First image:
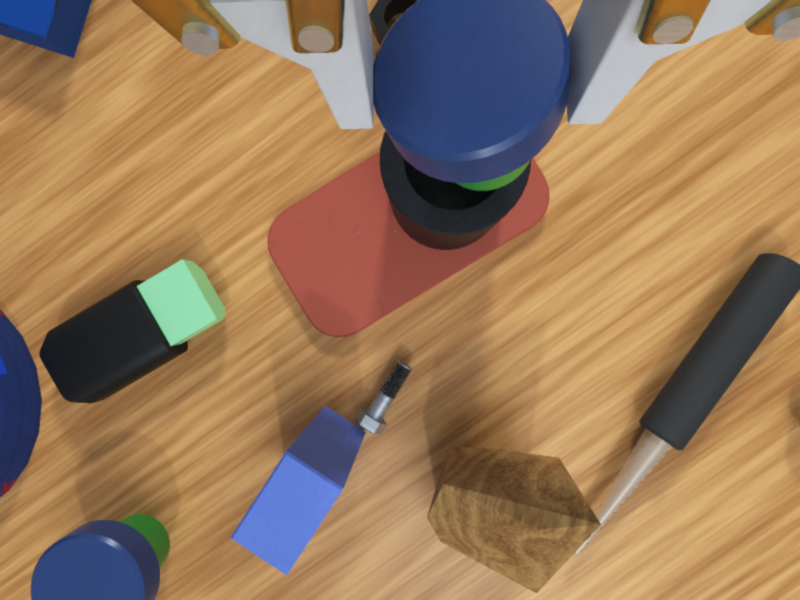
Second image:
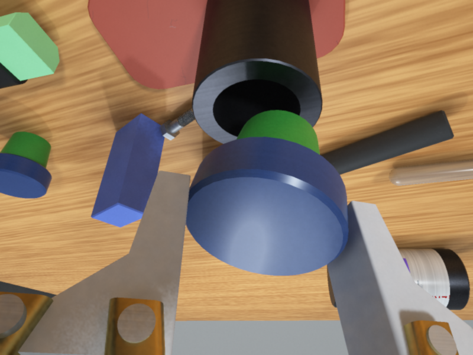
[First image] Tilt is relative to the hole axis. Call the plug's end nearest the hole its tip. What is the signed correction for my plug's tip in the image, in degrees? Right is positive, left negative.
-13°
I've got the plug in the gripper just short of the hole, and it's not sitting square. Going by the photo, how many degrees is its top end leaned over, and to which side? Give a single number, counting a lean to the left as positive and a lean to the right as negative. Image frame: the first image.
13°
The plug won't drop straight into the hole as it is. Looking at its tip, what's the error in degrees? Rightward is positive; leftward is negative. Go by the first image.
+13°
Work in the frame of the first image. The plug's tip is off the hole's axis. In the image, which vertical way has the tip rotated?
Down
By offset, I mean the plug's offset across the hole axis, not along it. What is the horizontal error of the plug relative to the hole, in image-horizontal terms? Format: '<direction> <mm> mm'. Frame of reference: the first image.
right 6 mm
